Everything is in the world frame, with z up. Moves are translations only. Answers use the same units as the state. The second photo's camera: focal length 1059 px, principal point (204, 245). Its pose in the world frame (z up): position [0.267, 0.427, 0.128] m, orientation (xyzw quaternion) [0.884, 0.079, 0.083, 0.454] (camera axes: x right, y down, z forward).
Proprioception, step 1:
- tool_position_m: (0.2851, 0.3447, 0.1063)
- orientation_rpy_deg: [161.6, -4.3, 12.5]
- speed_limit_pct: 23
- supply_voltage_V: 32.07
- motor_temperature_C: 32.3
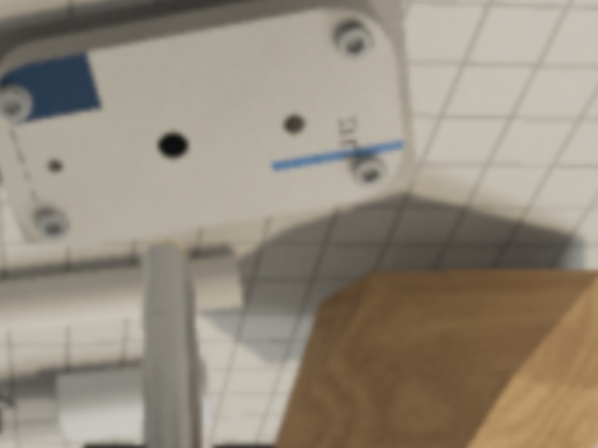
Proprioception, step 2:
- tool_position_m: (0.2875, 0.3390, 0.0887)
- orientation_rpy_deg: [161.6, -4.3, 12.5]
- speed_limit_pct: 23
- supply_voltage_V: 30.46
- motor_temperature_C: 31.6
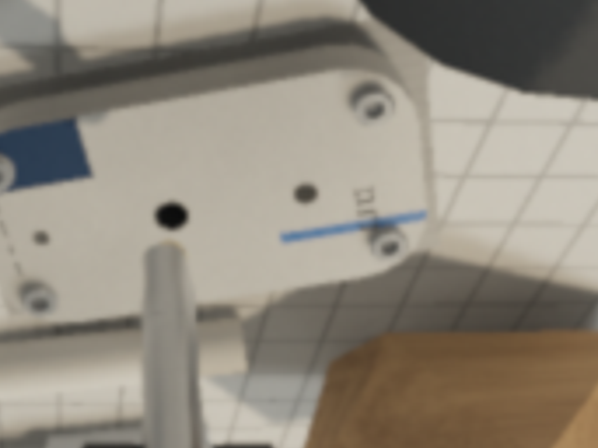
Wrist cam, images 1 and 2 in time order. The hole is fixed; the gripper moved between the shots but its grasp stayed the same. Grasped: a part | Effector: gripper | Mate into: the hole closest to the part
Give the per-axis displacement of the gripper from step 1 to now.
(0.0024, -0.0057, -0.0176)

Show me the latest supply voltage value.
30.46 V

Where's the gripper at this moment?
(0.2875, 0.3390, 0.0887)
